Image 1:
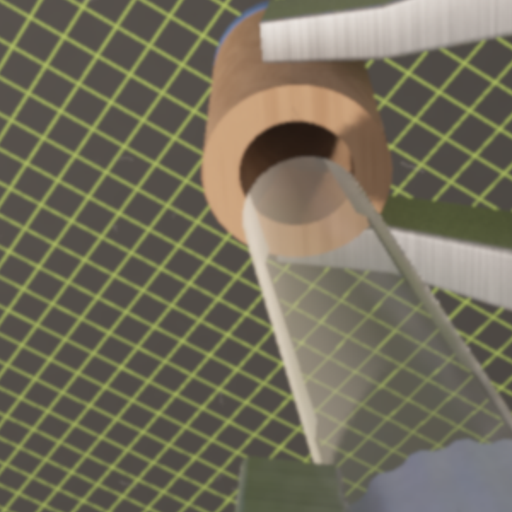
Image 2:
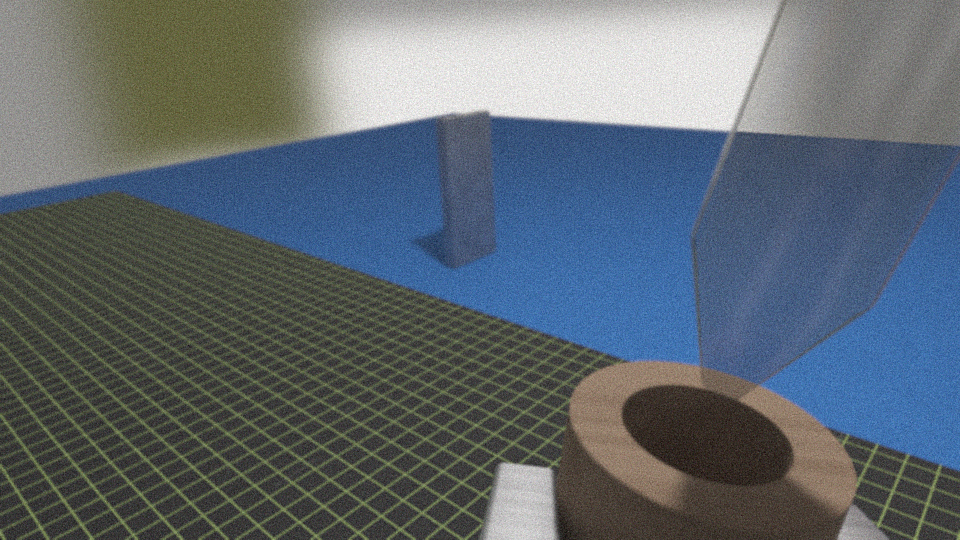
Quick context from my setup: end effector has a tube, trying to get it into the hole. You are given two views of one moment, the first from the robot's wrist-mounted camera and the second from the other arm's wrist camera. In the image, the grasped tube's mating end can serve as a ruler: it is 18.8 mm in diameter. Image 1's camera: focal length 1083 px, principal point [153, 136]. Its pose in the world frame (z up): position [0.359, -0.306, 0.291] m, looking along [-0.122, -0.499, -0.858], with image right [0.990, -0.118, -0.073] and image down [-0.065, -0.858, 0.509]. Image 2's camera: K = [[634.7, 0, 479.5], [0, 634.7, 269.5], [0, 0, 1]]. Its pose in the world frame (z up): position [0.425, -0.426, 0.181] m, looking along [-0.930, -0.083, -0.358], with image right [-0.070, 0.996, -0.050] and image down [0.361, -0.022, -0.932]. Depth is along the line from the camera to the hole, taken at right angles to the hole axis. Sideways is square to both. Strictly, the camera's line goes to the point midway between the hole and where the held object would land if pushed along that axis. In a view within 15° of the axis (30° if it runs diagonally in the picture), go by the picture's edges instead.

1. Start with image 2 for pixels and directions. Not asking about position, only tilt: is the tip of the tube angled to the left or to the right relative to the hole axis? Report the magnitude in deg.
Left, 8°
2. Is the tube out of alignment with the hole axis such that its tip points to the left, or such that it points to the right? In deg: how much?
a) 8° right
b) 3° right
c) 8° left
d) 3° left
c
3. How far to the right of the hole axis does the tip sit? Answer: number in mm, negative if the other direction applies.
0.6
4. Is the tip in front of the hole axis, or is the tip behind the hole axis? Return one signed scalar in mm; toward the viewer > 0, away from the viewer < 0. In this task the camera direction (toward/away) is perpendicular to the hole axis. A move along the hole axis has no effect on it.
-1.7
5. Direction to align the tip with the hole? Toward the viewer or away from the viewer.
Toward
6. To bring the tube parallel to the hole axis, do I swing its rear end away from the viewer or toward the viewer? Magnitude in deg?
Away, 5°
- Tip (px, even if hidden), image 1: [288, 180]
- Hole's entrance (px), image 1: [296, 173]
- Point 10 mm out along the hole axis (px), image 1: [298, 199]
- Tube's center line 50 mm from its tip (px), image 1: [350, 312]
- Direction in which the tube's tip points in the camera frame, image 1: [-0.03, -0.28, 0.96]
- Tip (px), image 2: [721, 386]
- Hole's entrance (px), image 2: [704, 429]
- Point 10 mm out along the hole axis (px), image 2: [724, 355]
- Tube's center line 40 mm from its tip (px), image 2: [889, 32]
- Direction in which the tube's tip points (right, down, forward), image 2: [-0.18, 0.86, 0.48]
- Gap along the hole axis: 5.1 mm
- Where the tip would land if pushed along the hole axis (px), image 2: [711, 423]
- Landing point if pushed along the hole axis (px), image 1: [287, 168]
